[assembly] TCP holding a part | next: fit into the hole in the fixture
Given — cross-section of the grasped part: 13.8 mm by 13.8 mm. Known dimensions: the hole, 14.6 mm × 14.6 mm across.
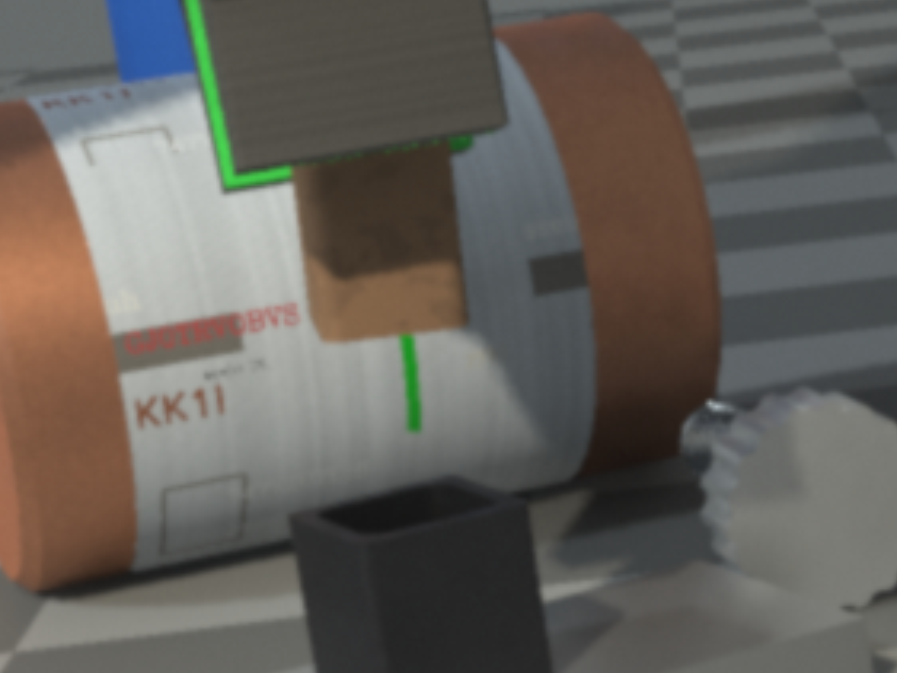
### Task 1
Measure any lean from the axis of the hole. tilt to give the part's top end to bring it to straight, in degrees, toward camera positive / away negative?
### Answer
-4°
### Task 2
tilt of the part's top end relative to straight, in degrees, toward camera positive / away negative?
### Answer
+4°
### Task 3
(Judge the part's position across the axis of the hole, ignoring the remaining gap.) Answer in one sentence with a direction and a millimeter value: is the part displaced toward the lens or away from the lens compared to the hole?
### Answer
It is displaced 9 mm toward the lens.
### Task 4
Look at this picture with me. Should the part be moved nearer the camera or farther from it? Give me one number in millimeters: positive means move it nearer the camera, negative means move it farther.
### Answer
-9 mm
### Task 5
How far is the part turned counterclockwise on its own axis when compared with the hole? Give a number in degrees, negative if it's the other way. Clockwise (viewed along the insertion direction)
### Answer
-17
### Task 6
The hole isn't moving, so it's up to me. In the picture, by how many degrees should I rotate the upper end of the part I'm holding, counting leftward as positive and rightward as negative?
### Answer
2°
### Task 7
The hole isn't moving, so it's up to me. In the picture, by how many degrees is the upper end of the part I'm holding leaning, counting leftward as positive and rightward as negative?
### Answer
-2°
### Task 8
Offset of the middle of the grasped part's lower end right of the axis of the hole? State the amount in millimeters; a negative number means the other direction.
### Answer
1
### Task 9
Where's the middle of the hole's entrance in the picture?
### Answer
(406, 508)
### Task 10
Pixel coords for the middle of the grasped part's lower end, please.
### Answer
(388, 319)
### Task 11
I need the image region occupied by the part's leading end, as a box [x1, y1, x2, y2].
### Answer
[307, 294, 472, 345]
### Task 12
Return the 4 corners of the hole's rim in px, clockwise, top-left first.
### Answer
(308, 513), (442, 480), (506, 503), (368, 537)
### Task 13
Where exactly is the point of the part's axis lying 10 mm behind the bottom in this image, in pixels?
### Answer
(376, 213)
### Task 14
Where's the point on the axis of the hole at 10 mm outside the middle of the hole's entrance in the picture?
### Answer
(390, 409)
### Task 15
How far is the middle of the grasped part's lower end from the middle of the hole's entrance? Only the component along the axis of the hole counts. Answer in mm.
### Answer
20 mm
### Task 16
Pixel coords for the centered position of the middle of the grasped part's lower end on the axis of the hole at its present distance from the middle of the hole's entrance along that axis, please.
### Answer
(373, 305)
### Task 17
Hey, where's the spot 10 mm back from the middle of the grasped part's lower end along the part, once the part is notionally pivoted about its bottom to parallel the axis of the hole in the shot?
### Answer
(371, 212)
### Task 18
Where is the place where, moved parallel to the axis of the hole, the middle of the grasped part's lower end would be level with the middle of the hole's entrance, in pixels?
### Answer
(422, 527)
